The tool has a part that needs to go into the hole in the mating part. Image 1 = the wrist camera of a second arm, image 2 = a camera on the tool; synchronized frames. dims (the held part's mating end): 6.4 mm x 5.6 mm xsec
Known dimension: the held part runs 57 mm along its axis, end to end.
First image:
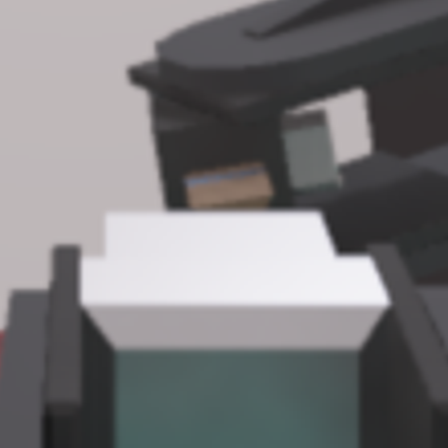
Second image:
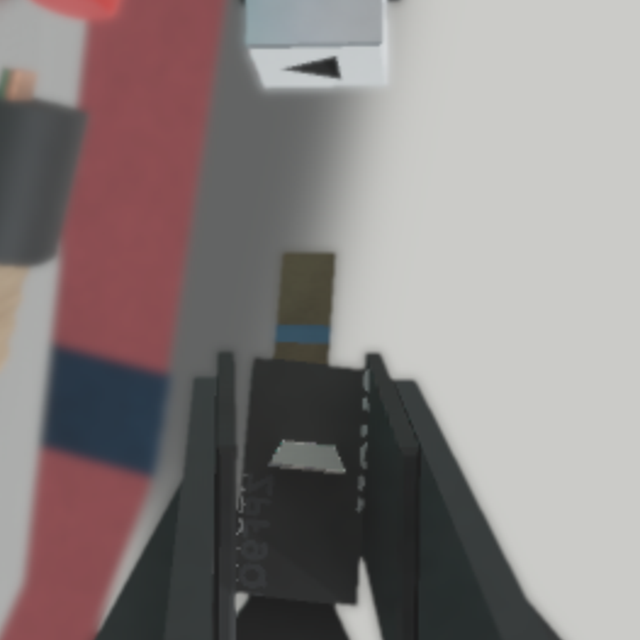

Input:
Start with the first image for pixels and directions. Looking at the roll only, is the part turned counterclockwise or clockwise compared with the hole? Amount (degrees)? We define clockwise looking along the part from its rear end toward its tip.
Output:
clockwise, 9.6°

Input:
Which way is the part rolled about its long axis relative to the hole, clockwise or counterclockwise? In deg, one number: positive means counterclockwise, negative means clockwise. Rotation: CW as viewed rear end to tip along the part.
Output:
-9.6

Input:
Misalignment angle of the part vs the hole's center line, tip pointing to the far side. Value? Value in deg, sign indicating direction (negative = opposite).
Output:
-3.9

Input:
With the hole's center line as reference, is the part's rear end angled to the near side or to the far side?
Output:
far side
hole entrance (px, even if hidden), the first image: (211,326)
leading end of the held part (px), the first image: (235,223)
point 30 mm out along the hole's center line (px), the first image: (189,195)
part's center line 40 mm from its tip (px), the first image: (210,125)
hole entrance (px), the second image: (319,68)
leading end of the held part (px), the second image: (316,255)
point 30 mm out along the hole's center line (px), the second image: (318,339)
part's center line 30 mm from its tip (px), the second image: (293,572)
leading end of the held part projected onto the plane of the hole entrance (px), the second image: (317,58)
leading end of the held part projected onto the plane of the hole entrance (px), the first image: (259,324)
